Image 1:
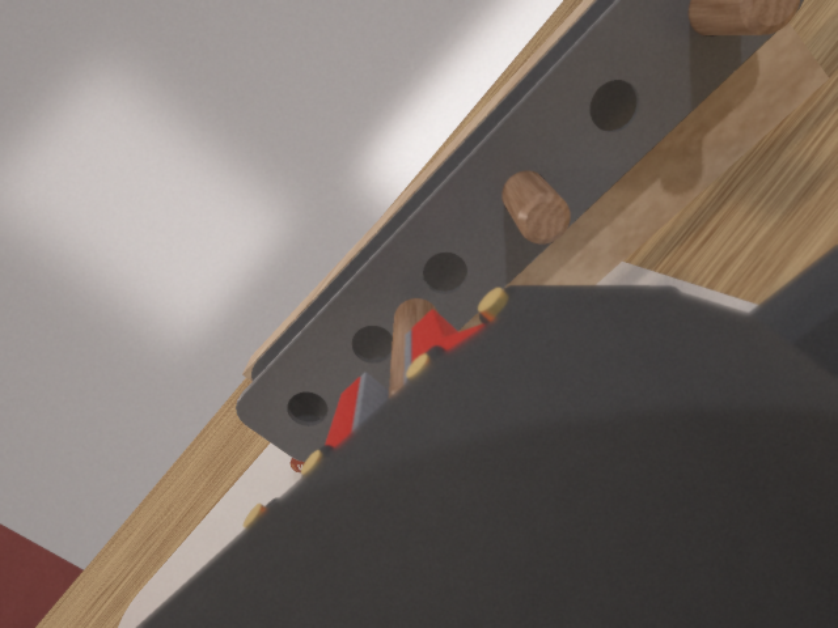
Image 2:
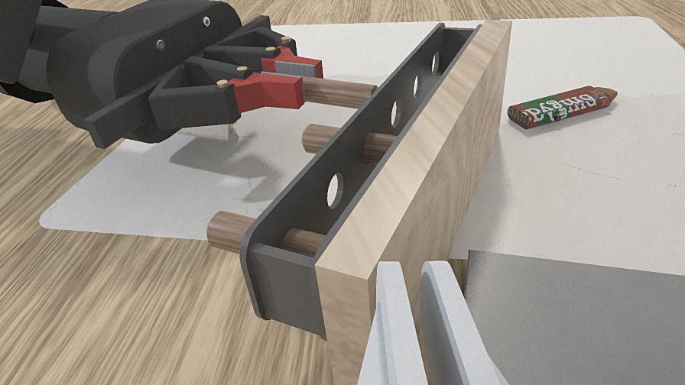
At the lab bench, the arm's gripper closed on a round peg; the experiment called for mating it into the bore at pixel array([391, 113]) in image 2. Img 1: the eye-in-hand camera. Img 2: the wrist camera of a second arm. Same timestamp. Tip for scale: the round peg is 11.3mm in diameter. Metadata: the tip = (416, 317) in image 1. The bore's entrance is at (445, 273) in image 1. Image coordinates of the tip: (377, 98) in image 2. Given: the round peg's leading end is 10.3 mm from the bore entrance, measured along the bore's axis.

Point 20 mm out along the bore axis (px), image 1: (450, 303)
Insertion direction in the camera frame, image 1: [-0.02, -0.41, 0.91]
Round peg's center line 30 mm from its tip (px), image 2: (316, 90)
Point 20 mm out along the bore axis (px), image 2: (347, 107)
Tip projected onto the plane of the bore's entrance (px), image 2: (400, 101)
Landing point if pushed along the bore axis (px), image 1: (416, 300)
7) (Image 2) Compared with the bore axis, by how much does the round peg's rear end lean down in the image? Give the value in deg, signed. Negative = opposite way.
-1
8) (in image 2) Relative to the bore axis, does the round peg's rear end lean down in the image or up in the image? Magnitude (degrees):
Up, 1 deg
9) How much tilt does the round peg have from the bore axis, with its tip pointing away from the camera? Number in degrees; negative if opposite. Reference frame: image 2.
+1
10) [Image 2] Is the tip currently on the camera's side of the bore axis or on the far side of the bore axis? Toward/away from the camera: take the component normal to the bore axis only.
Far side
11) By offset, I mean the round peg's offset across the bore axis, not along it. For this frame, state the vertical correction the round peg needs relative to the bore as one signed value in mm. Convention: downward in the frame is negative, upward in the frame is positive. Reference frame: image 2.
-5 mm
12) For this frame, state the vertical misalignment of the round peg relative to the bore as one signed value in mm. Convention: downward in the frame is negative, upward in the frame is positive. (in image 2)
+5 mm
